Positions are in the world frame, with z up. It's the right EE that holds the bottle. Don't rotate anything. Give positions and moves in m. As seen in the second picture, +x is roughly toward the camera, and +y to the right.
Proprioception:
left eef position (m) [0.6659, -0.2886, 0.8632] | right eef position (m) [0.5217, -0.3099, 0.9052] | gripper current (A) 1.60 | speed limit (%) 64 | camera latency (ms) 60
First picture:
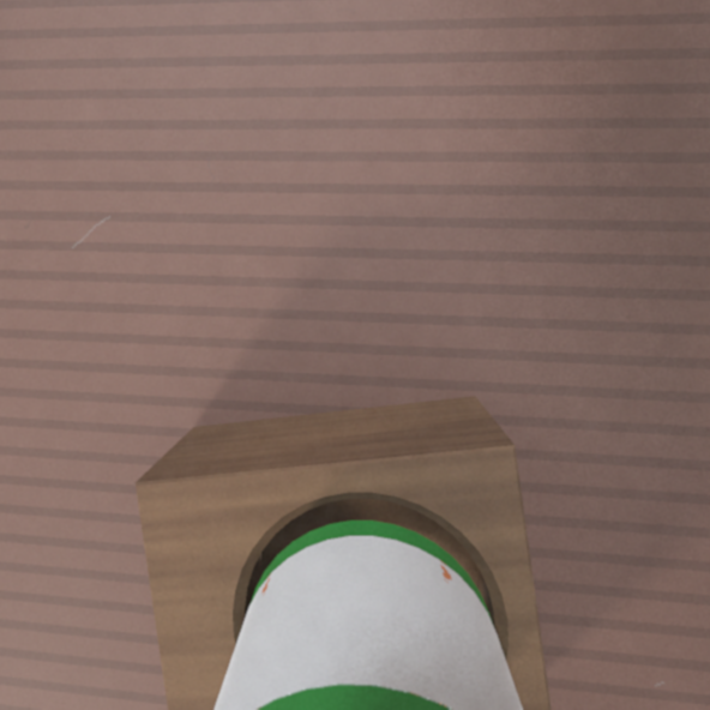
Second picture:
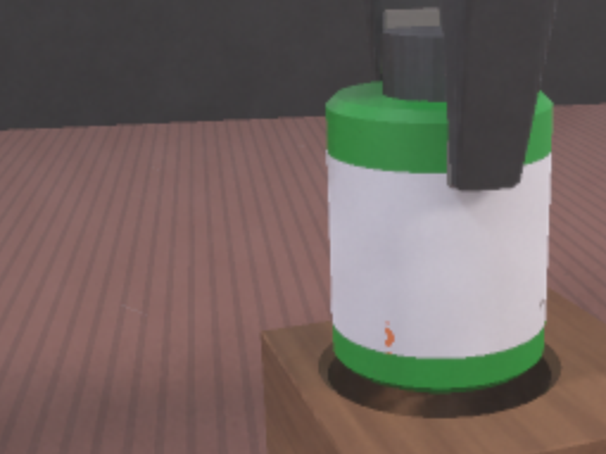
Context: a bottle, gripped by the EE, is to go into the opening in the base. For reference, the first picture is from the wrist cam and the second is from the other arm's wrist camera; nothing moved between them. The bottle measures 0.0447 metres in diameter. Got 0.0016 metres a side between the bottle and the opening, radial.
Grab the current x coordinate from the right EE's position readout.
0.5217 m
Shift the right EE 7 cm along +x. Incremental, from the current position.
[0.0700, 0.0000, 0.0000]
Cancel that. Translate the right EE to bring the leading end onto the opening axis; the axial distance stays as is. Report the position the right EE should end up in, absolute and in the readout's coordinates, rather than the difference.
[0.5219, -0.3097, 0.9052]
